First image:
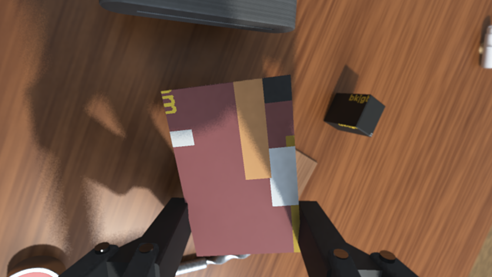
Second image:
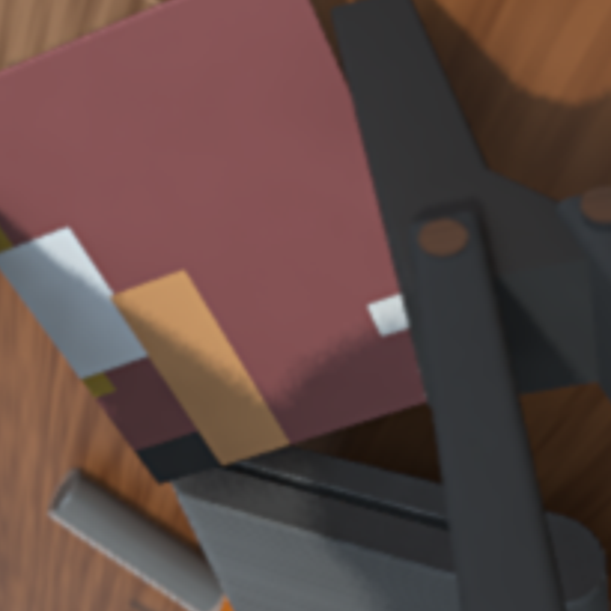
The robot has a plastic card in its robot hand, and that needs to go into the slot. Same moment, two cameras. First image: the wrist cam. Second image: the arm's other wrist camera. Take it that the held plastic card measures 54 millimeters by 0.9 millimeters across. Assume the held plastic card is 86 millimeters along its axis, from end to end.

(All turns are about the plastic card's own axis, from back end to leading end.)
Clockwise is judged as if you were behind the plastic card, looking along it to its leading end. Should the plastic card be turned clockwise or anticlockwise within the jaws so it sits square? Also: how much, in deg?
Clockwise, 3 degrees
